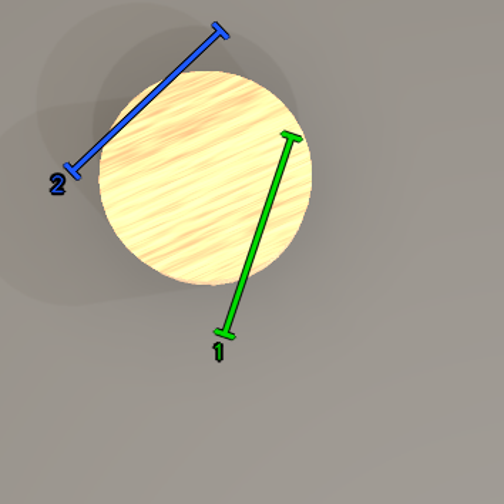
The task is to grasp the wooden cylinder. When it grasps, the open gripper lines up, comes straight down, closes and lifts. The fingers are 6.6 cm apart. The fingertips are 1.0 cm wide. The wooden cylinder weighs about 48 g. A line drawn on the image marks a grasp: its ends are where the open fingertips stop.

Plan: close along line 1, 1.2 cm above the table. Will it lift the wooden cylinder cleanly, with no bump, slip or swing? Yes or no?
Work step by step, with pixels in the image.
Open fingertips: (224, 334) and (291, 136)
Way in: a finger hits the wooden cylinder at (281, 101).
Answer: No
